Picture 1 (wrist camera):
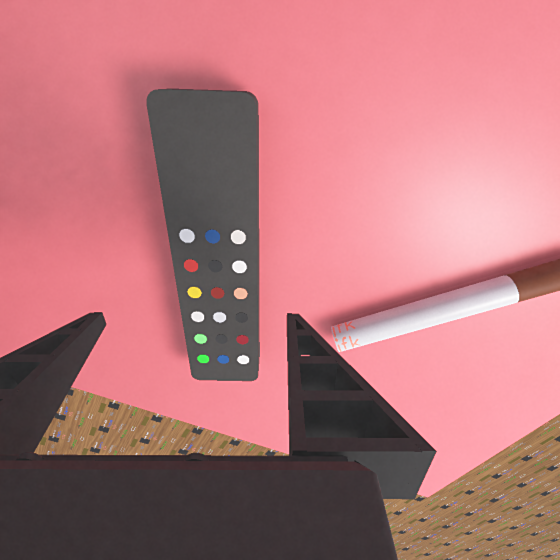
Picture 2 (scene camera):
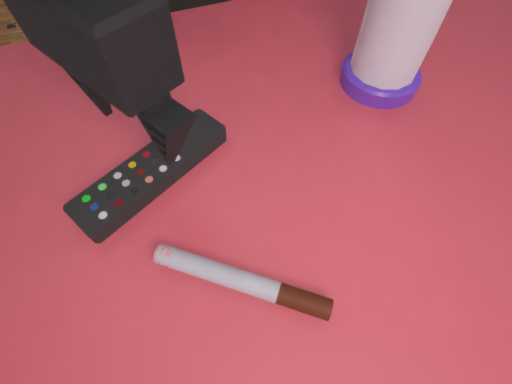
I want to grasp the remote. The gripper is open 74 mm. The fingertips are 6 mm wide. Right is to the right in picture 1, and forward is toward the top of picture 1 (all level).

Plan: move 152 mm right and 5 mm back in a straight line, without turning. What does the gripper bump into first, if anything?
Nothing
